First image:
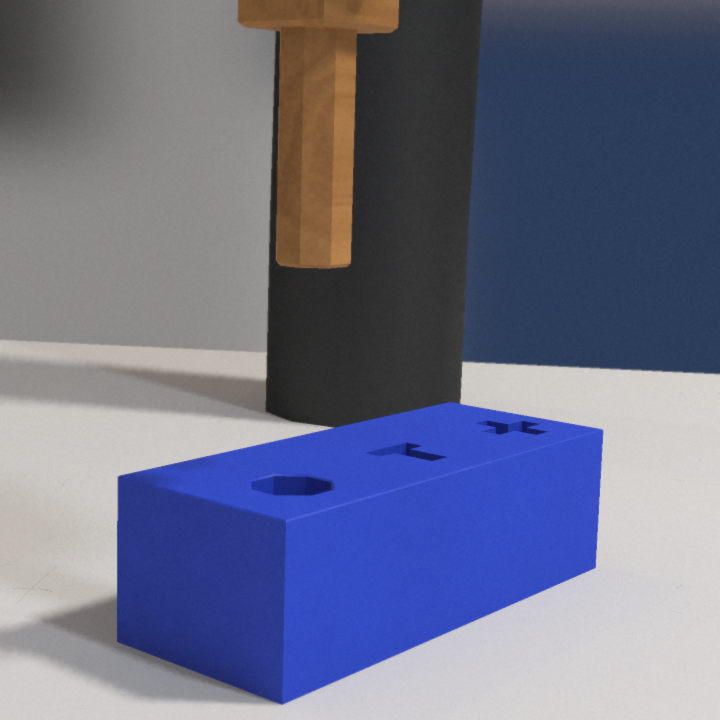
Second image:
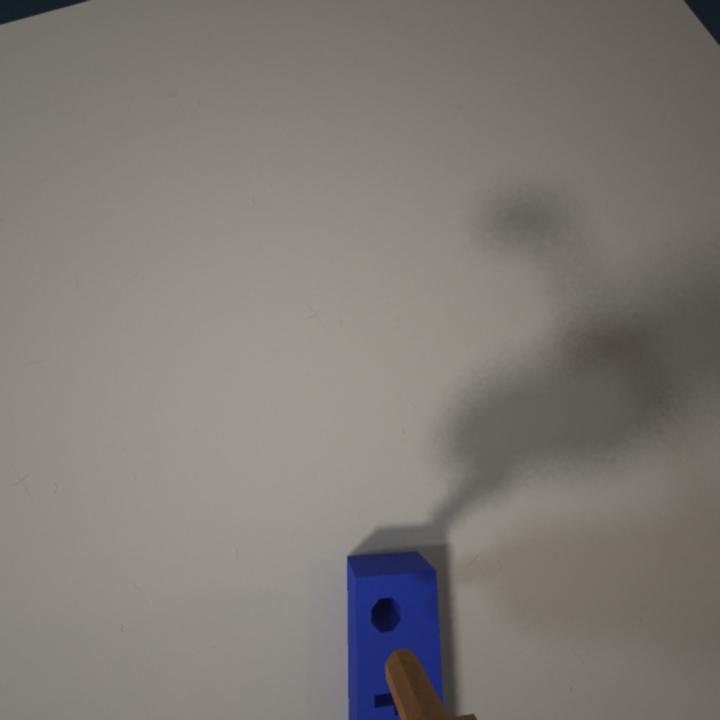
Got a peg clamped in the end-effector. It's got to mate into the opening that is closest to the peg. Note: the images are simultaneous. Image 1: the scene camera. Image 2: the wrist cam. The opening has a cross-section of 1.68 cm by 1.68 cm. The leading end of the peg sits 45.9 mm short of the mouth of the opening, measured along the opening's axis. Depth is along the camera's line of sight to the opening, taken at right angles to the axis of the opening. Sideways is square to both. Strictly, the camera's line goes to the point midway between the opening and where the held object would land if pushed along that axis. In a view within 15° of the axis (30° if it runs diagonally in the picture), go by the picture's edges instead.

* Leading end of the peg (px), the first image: [312, 264]
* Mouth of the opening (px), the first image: [291, 484]
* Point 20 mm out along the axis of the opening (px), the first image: [293, 389]
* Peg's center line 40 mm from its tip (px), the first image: [317, 60]
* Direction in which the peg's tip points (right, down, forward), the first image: [-0.03, 0.99, 0.16]
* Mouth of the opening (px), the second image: [386, 614]
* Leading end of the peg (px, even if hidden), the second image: [401, 666]
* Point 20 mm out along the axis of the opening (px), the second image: [395, 633]
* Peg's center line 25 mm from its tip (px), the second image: [420, 708]
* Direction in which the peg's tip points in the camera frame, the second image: [-0.16, 0.19, 0.97]
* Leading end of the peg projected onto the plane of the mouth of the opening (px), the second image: [378, 615]
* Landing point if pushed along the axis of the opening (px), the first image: [307, 488]
